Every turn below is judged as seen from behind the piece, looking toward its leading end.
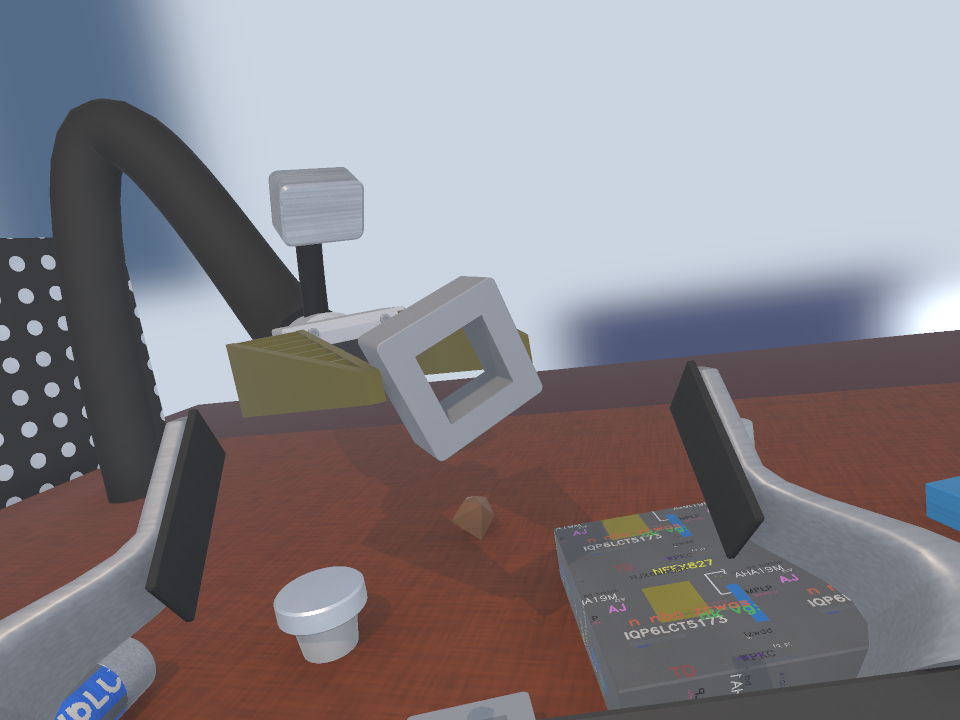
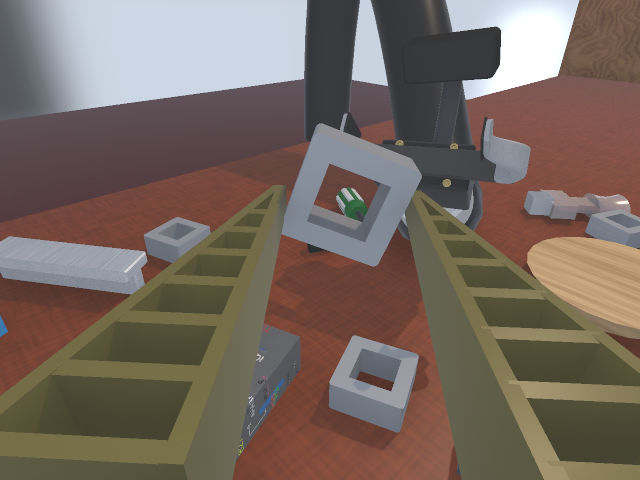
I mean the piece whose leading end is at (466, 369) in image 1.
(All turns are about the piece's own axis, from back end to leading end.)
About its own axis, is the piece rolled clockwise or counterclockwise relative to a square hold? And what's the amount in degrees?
19° clockwise
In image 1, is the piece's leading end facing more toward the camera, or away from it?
Toward
